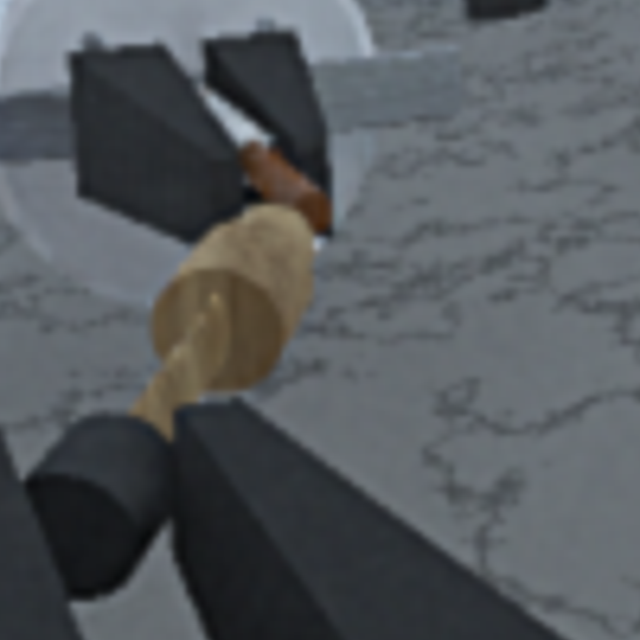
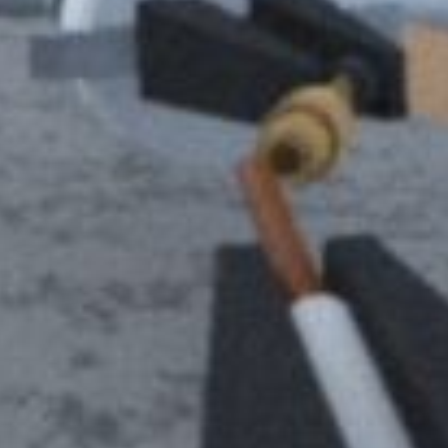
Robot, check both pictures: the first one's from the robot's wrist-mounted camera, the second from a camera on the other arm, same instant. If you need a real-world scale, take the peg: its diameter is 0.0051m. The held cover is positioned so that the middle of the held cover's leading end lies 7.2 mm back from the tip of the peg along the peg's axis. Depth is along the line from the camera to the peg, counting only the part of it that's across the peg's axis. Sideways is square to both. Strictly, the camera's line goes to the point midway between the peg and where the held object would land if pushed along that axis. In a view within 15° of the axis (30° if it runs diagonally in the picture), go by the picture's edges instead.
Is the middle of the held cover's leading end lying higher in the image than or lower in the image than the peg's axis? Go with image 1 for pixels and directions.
lower
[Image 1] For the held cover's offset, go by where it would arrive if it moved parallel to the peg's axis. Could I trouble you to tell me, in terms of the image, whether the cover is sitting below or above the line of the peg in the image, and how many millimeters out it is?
Below, 2.1 mm
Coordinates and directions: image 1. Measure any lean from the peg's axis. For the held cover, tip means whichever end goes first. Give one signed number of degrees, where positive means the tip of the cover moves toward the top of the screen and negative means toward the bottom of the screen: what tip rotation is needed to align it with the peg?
-9.2
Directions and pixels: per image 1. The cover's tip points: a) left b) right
b
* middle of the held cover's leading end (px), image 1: (272, 246)
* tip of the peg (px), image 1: (312, 213)
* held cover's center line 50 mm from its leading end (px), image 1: (129, 456)
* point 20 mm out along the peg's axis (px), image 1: (349, 248)
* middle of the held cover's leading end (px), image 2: (284, 159)
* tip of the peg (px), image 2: (252, 170)
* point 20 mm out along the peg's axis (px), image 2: (233, 122)
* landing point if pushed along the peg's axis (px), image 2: (293, 178)
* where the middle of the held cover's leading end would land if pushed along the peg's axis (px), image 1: (262, 233)
